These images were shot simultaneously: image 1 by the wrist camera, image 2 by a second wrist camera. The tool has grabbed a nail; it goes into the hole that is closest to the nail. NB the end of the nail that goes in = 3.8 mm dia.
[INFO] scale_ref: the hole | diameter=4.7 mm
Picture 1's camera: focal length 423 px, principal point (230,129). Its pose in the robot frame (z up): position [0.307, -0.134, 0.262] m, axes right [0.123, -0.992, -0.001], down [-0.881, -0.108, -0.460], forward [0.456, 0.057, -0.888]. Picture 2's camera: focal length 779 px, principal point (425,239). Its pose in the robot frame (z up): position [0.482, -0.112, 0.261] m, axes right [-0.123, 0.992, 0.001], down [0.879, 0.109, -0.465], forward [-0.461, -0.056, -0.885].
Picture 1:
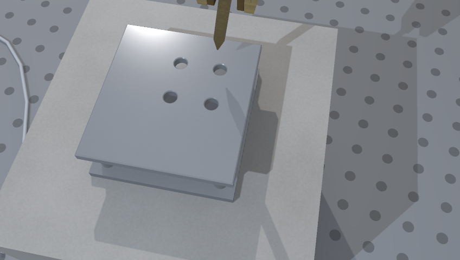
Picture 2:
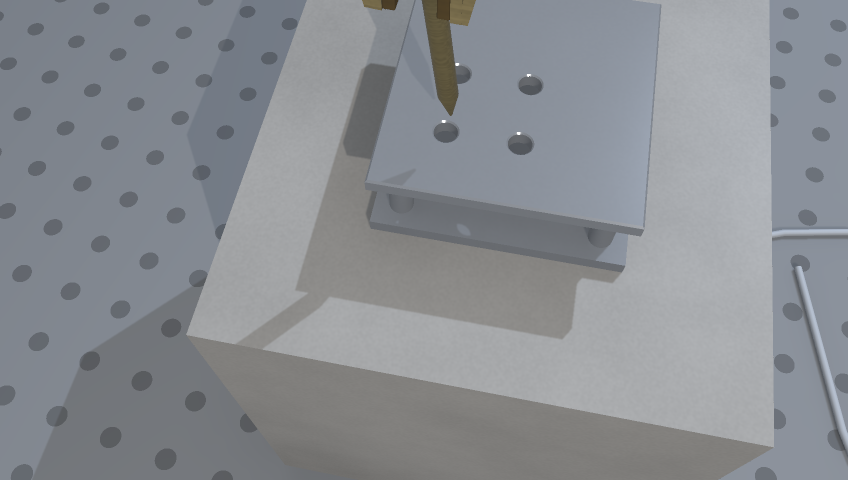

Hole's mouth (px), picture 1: (220,69)
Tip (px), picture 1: (217,49)
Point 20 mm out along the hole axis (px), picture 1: (218,31)
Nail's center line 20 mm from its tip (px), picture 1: (223,9)
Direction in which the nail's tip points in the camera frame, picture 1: [-0.12, 0.43, 0.89]
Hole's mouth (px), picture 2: (445,131)
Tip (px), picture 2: (450,114)
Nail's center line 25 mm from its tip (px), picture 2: (436,12)
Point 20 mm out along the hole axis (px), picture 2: (448,62)
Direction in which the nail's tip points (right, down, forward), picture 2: [0.12, 0.49, 0.86]
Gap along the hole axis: 8 mm
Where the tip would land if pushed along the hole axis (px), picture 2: (449,141)
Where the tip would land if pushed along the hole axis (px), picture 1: (218,64)

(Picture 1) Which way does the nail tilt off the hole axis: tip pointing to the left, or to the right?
Left

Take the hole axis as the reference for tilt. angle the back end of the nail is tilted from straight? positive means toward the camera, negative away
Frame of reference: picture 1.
+2°

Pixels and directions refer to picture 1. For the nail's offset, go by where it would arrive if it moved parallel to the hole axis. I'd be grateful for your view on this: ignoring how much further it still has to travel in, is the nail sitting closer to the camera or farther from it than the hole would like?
farther

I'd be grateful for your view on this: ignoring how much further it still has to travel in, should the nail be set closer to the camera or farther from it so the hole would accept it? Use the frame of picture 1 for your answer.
closer

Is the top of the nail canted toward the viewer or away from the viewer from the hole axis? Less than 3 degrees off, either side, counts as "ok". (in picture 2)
ok
